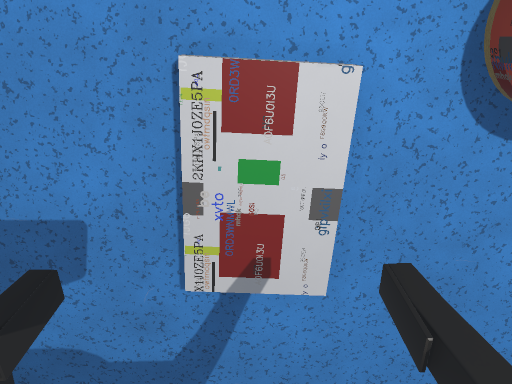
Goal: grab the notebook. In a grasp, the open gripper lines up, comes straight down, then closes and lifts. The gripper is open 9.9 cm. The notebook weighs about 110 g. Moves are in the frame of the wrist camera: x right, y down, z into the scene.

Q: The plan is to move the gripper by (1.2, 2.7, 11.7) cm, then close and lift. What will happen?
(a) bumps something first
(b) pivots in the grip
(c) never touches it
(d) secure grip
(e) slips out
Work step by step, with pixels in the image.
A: Open fingertips: (180, 279) and (335, 276)
Their height above the table: 0.4 cm
Way in: clear.
The fingers overlap it by 0.8 cm from their tips.
Width at the pads: 8.7 cm
Once gripped, the pads press on it head-on.
Weight: about 110 g
Center of mass: (262, 188), 6.3 cm horizontally from the middle of where it's gripped
The pads can hold that.
Answer: d
